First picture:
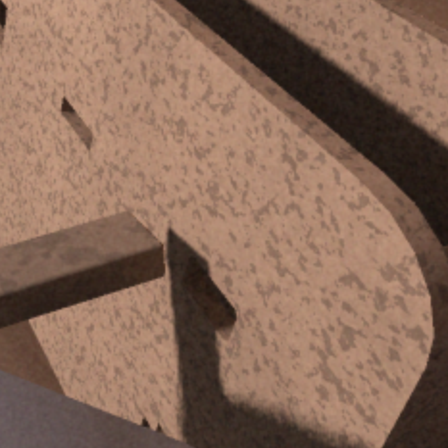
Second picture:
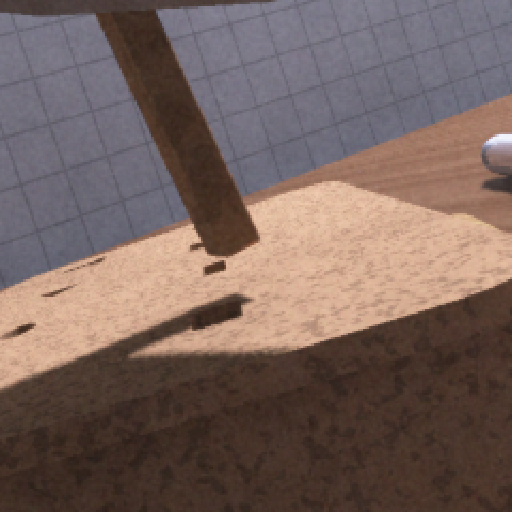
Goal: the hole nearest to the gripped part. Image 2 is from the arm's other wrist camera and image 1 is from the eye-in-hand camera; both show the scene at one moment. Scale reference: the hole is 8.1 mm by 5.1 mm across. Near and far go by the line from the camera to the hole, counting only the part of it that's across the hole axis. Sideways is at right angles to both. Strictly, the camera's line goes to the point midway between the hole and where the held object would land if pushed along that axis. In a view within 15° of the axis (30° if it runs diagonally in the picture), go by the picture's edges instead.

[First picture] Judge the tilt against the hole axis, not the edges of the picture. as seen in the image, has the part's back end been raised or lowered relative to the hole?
it's been lowered.
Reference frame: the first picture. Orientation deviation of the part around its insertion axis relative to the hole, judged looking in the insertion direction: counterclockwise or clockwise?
counterclockwise
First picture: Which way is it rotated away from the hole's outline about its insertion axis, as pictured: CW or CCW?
CCW
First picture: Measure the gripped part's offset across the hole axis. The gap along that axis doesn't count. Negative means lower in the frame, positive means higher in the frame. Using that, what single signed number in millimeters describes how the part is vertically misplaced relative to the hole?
+6.9 mm
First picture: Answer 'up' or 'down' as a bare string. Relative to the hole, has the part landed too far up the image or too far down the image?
up
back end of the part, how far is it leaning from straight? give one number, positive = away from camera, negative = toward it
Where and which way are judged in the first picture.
+5°
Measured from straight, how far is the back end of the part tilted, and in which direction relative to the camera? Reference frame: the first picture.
5°, away from the camera
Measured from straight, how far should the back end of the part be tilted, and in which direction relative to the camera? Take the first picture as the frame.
5°, toward the camera
